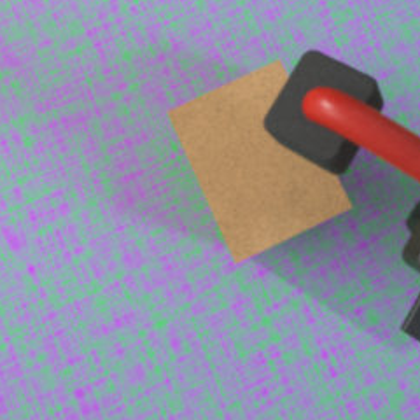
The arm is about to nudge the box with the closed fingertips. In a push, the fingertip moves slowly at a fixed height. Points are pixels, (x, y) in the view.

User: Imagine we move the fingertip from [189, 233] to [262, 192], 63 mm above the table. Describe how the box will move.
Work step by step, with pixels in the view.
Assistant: In the view, it goes mostly right.
The center of mass is at [257, 161].
The push's line passes below the center of mass.
Pushing right, below the center of mass, turns it counterclockwise.
Answer: It slides, and turns counterclockwise by about 25° (seen from above).
